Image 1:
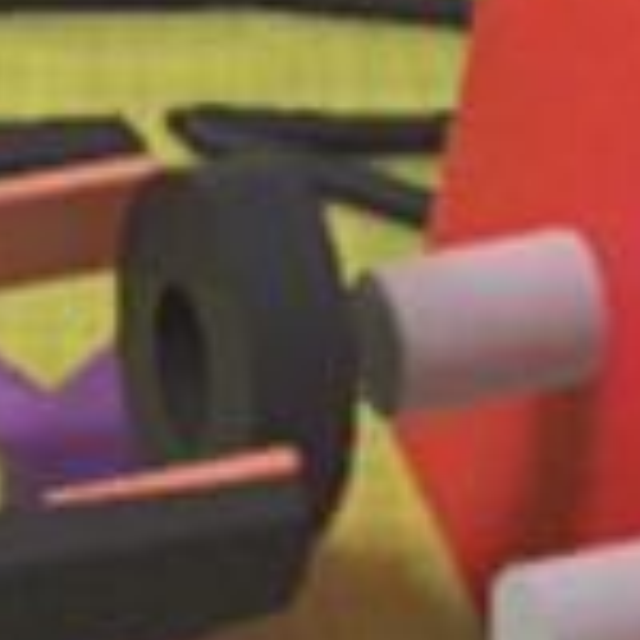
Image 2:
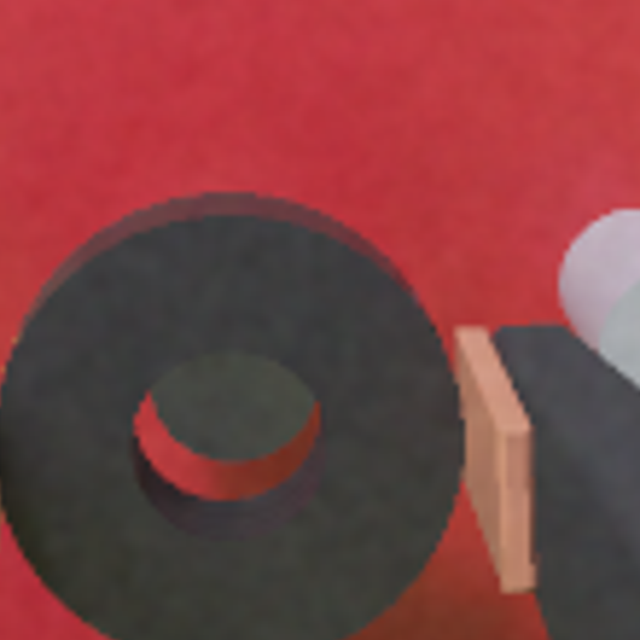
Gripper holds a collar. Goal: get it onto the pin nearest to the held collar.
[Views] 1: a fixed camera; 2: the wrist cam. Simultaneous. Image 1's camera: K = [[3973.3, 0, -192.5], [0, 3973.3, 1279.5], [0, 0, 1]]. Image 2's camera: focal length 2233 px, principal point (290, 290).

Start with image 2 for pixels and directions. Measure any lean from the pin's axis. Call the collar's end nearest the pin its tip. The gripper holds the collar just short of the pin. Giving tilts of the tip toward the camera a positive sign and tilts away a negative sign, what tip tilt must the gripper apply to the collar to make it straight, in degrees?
+3.8°
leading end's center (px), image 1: (285, 351)
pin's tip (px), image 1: (375, 344)
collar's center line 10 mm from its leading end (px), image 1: (185, 365)
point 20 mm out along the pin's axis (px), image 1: (174, 383)
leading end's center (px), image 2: (227, 410)
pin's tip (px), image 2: (234, 382)
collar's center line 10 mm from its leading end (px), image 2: (229, 446)
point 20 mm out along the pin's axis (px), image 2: (241, 466)
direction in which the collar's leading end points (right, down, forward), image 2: [-0.05, -0.22, 0.98]
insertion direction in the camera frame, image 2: [-0.05, -0.28, 0.96]
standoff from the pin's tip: 8.9 mm
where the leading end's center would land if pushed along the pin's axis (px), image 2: (224, 376)
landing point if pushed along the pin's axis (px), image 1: (373, 333)
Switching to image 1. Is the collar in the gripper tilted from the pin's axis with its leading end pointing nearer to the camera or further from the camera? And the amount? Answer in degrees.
further, 2.7°
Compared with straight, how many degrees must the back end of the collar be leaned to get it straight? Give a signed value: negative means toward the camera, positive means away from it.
+2.7°
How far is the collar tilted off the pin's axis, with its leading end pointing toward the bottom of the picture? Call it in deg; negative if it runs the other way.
2.7
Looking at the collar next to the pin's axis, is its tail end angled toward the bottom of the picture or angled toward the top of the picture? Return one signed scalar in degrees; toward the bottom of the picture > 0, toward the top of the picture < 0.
-2.7
